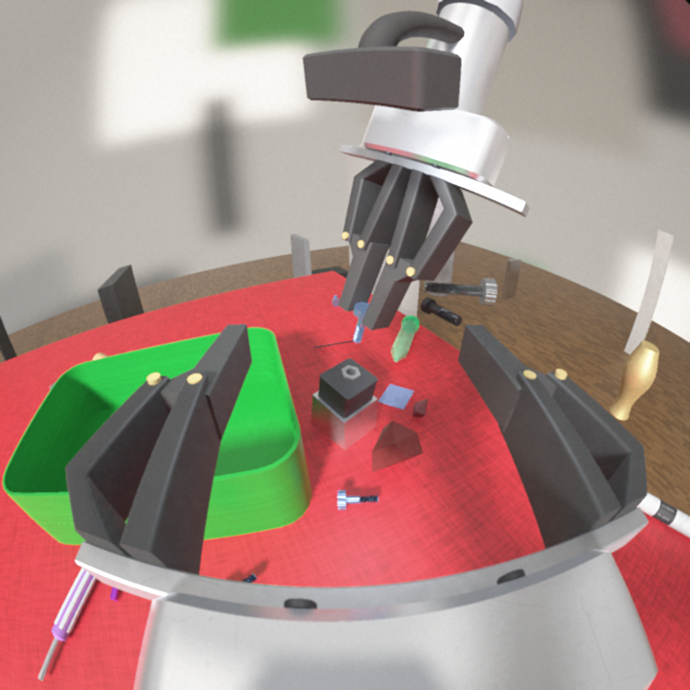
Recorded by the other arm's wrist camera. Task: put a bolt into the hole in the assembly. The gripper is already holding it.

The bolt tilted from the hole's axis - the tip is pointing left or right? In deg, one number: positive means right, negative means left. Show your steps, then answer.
Tip at (357, 340)
20 mm back along its center line: (363, 317)
If it were straight, that would be at (361, 316)
The difference has a component of 1.7 px right
At about 1.5 px/mm, that's 1.7 / 1.5 = 1.1 mm
Its back end leans asin(1.1 / 20) = 3° that way, so its tip points left
Answer: -3
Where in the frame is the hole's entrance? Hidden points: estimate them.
(351, 371)
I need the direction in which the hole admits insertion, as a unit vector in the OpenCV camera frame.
[-0.11, 0.76, 0.64]
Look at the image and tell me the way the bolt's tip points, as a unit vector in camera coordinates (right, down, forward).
[-0.17, 0.76, 0.63]
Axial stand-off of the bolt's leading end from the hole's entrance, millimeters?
29.3 mm
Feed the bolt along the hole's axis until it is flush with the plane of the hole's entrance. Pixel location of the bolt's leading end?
(351, 370)
